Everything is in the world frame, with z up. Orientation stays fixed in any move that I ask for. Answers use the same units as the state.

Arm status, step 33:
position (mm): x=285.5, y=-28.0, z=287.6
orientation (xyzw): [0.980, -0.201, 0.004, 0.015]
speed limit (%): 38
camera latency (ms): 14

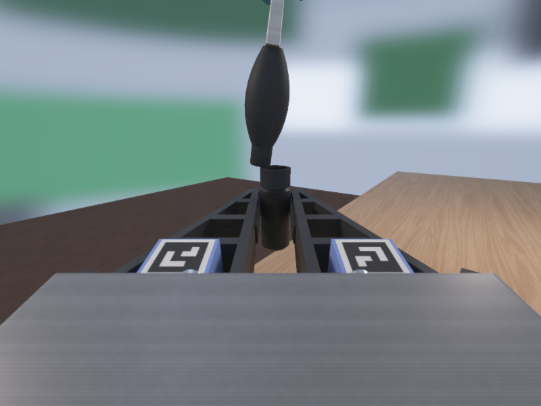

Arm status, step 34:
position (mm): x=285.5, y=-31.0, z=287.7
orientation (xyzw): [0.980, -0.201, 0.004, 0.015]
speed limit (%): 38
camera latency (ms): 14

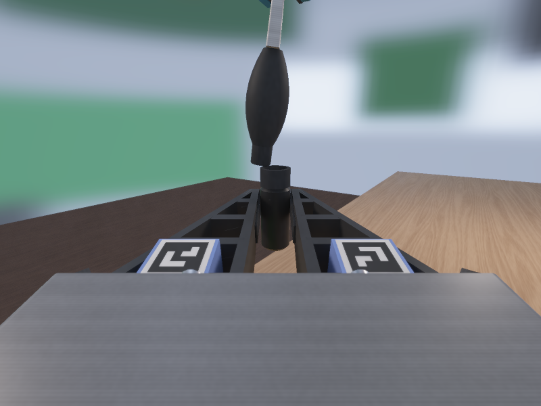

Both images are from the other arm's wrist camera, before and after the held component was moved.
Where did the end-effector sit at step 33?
x=285.5, y=-28.0, z=287.6

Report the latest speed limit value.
38%
